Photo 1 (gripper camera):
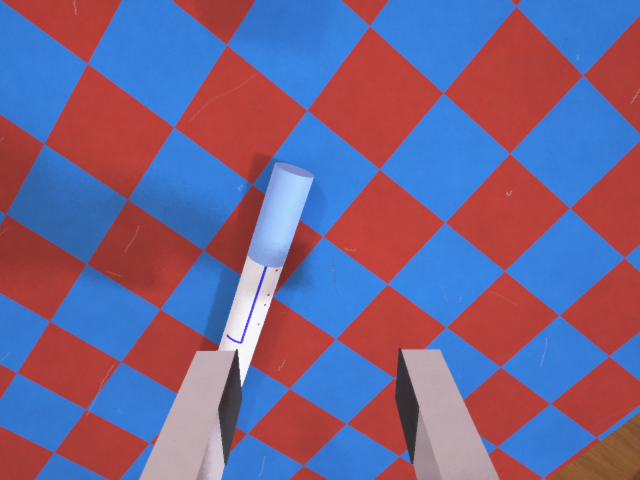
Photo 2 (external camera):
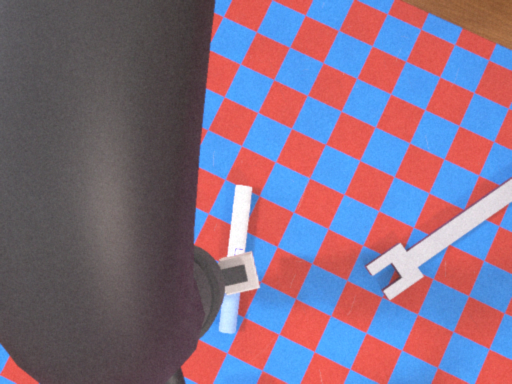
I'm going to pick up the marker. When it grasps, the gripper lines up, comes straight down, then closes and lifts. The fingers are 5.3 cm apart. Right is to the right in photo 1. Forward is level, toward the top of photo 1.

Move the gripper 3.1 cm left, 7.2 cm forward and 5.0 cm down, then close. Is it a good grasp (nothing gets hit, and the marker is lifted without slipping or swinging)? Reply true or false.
false

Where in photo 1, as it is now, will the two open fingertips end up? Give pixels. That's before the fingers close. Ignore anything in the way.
(170, 139) and (307, 139)

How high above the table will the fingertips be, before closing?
0.6 cm

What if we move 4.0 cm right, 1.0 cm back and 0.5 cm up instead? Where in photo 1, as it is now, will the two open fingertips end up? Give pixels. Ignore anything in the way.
(357, 407) and (514, 405)

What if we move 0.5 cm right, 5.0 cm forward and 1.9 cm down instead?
(253, 217) and (409, 217)

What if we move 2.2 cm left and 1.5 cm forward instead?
(170, 337) and (333, 336)

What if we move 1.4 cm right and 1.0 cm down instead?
(284, 356) and (431, 355)

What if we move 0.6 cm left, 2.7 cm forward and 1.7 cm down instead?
(227, 281) and (377, 280)
